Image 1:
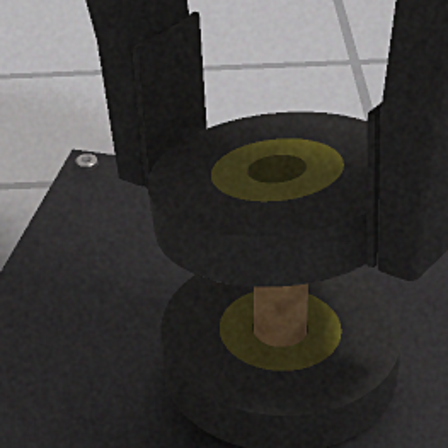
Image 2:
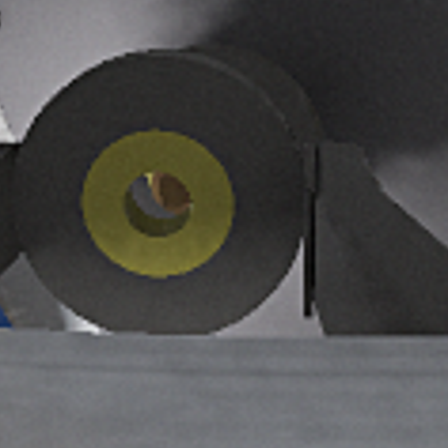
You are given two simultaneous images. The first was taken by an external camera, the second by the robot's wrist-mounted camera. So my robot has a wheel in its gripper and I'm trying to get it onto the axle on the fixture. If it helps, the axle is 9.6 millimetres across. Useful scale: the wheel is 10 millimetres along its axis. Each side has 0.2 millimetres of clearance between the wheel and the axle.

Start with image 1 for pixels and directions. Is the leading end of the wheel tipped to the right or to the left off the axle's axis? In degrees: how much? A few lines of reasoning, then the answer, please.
Leading end at (282, 219)
10 mm back along its center line: (276, 167)
If it were straight, that would be at (283, 171)
The difference has a component of 6.9 px to the left
At about 6.07 px/mm, that's 6.9 / 6.07 = 1.1 mm
Its rear end leans asin(1.1 / 10) = 6° that way, so its leading end points to the right
=> Right, 6°

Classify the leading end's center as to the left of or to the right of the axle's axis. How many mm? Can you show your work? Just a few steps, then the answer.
Leading end at (282, 219), axle at (282, 240)
Gap along the axis ≈ 5.7 mm
Pushed straight on, it lands at (281, 245)
Its miss has a component of 0.6 px to the left
Scale that way ≈ 5.83 px/mm
Offset = 0.6 / 5.83 = 0.1 mm
=> Left, 0.1 mm

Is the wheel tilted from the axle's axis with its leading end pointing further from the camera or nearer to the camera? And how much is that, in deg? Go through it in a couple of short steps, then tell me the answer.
Leading end at (282, 219)
10 mm back along its center line: (276, 167)
If it were straight, that would be at (283, 171)
The difference has a component of 4.5 px further from the camera
At about 3.5 px/mm, that's 4.5 / 3.5 = 1.3 mm
Its rear end leans asin(1.3 / 10) = 7° that way, so its leading end points nearer to the camera
=> Nearer, 7°

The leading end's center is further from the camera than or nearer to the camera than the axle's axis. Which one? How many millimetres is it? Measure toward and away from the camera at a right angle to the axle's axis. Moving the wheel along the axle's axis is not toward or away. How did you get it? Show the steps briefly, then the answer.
Image 1: leading end at (282, 219), axle at (282, 240)
Image 2: leading end at (163, 187), axle at (176, 188)
Let g be the gap along the axis, d the offset away from image 1's camera, and s the offset to the right in image 1
s ≈ -0.1 mm
In image 1 it looks 3.6 mm out along the axis: 0.78 g + 0.62 d = 3.6
In image 2 it looks -1.4 mm across the axis (down is positive): 0.99 d - 0.14 s = -1.4
Solving: g = 5.8 mm, d = -1.4 mm
=> Nearer, 1.4 mm
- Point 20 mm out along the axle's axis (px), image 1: (284, 145)
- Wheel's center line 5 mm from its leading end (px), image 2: (160, 196)
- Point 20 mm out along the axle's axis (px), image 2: (142, 218)
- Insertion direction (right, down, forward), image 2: [0.10, -0.18, 0.98]
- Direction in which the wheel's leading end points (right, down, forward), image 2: [-0.07, -0.22, 0.97]
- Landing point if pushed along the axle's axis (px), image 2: (172, 180)
